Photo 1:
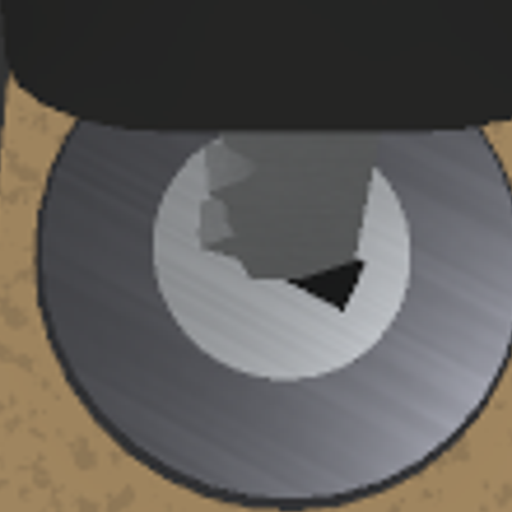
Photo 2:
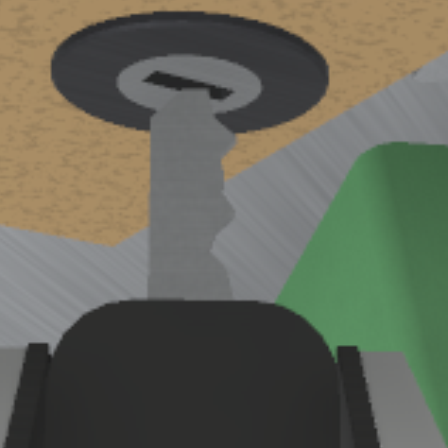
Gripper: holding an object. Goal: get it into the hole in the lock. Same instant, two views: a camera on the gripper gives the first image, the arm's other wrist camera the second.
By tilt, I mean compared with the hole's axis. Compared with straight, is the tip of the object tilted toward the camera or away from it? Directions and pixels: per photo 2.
The tip is tilted 6° toward the camera.
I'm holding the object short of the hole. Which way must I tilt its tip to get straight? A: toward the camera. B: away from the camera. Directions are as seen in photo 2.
B
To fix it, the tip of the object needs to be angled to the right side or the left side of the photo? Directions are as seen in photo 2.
It needs to be angled to the right side.
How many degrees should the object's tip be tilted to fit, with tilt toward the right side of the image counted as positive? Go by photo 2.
2°
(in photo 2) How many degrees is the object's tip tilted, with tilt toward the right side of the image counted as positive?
-2°
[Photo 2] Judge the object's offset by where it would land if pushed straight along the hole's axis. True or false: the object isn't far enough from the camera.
True
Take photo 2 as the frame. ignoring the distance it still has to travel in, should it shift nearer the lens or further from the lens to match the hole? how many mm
further from the lens, 0.9 mm
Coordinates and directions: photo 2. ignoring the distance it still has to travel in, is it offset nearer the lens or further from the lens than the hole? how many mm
nearer the lens, 0.9 mm
